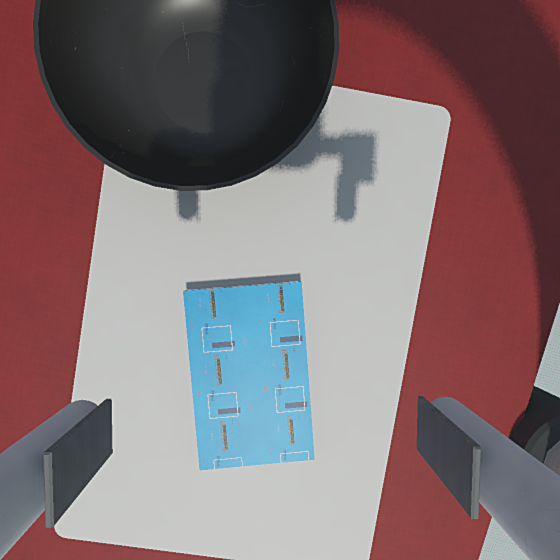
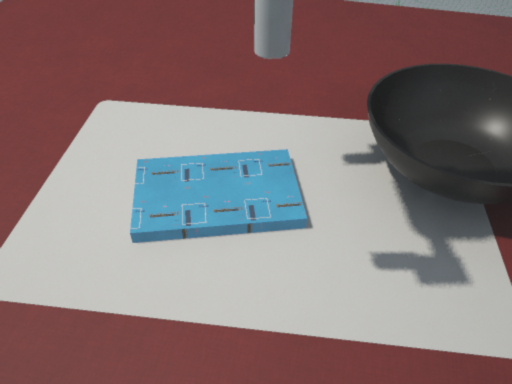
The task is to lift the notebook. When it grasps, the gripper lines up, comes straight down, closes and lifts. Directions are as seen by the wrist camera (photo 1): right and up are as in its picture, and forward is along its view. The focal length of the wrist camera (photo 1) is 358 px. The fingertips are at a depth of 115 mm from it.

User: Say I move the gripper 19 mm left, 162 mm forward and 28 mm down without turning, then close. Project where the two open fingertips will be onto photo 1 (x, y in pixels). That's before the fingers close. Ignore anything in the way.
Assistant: (187, 376) and (313, 375)

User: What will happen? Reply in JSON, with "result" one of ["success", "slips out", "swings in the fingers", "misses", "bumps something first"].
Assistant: {"result": "success"}

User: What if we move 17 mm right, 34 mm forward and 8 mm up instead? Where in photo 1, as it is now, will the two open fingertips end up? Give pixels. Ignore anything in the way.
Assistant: (192, 371) and (425, 370)

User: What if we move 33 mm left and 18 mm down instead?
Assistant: (6, 482) and (313, 477)
